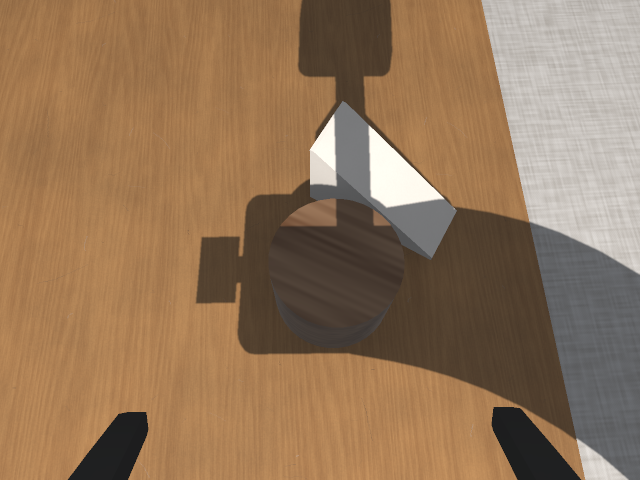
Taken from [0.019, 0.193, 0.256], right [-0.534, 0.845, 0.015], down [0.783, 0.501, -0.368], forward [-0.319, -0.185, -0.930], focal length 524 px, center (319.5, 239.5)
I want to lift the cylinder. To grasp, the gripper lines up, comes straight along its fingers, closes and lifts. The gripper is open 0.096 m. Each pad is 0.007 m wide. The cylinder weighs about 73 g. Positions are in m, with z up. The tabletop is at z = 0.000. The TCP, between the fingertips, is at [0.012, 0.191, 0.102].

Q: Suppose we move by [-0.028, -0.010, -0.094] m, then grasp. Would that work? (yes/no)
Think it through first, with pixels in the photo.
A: Open fingertips: [228, 364] and [435, 362]
Their height above the table: 0.009 m
Way in: clear.
Between the pads: nothing. They close 0.008 m to the side of it.
Answer: no
